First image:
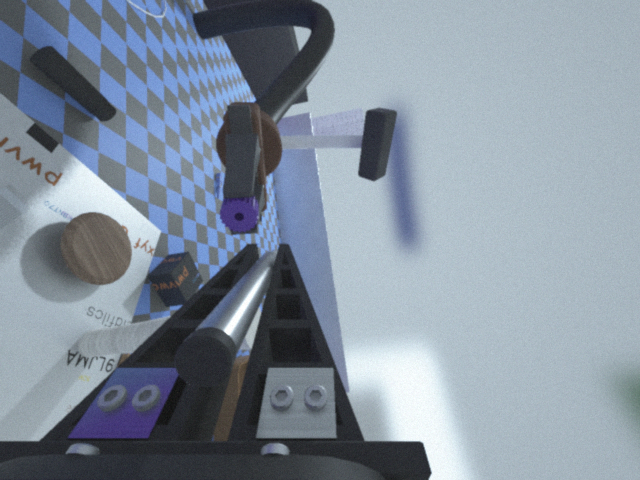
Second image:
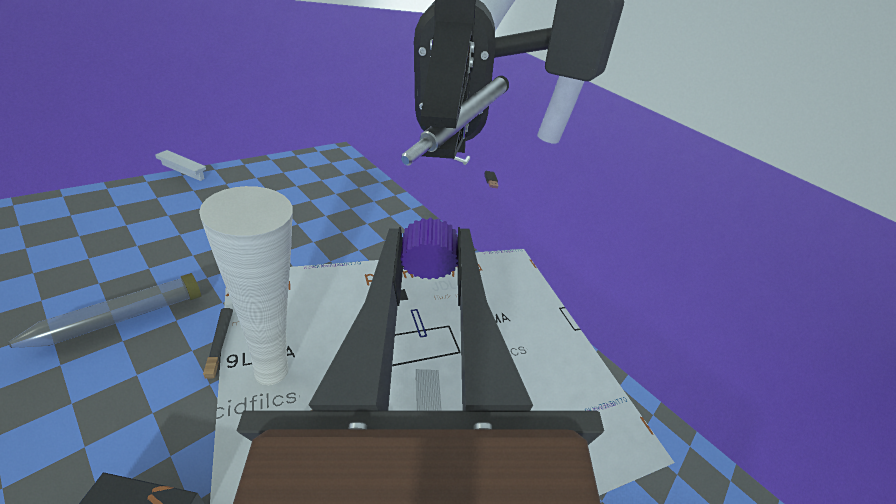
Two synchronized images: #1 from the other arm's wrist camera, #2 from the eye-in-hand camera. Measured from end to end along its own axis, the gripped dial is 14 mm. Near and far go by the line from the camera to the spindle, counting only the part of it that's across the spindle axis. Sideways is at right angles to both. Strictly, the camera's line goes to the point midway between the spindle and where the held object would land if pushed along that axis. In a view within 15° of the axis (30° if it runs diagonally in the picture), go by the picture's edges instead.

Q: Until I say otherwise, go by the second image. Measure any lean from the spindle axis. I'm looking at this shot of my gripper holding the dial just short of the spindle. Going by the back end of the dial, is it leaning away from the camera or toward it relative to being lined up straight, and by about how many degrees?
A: Toward the camera, 12.7°
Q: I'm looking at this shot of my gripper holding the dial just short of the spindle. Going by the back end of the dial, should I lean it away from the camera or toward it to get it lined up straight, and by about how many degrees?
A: Away from the camera, 12.7°
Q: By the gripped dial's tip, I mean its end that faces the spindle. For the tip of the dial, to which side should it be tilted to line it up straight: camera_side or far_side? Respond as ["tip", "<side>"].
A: ["tip", "camera_side"]
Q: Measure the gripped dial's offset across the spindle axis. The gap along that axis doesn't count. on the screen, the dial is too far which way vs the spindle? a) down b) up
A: a
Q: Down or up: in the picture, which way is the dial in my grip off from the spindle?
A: down
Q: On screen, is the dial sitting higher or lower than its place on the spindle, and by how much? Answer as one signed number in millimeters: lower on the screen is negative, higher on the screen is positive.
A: -31 mm
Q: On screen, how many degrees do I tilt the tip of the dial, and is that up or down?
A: 26.7°, down
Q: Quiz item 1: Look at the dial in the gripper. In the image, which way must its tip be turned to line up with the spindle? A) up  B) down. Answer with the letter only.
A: B
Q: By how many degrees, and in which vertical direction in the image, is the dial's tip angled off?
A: 26.7° up
